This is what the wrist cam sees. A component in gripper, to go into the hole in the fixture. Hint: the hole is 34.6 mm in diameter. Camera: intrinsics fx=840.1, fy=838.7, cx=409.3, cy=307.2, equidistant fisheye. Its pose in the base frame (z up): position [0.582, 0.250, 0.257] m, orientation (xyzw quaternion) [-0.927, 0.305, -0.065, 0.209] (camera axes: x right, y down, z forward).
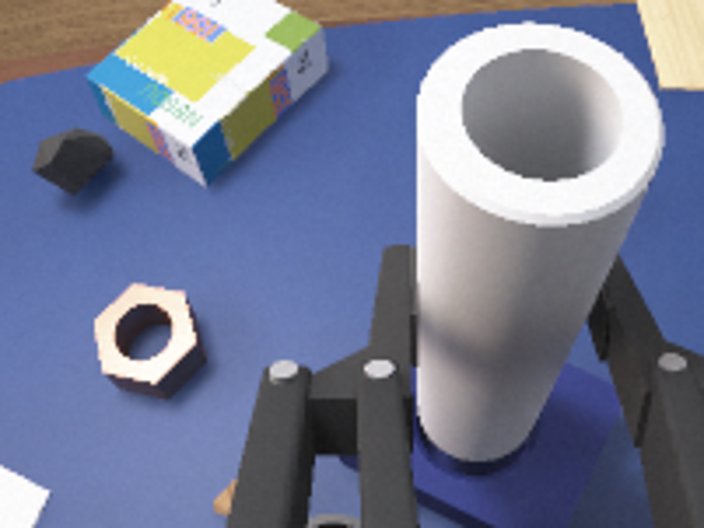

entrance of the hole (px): x=475, y=417
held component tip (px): x=477, y=403
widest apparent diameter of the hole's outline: 117 px
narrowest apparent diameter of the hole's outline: 110 px
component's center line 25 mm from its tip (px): x=484, y=375
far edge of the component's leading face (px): x=489, y=348
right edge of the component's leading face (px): x=535, y=415
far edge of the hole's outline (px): x=487, y=363
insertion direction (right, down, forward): [0.01, 0.43, 0.90]
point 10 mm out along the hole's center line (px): x=478, y=406
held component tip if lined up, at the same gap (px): x=477, y=407
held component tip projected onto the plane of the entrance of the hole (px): x=475, y=412
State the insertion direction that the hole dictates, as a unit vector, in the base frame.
[0.00, 0.00, -1.00]
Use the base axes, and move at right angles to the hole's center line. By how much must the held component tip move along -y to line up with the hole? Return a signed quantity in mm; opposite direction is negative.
1.1
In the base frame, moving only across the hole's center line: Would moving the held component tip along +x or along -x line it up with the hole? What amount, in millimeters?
0.8 mm -x
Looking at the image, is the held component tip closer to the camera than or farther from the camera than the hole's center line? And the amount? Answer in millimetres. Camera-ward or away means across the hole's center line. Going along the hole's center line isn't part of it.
1.3 mm farther
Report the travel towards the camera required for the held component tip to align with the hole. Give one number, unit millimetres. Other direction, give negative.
1.3
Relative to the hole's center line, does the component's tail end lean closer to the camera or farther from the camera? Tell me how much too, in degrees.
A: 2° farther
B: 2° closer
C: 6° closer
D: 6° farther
B
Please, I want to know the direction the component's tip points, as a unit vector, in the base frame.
[0.03, 0.03, -1.00]
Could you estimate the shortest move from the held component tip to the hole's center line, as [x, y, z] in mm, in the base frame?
[-0.8, -1.1, 0.0]
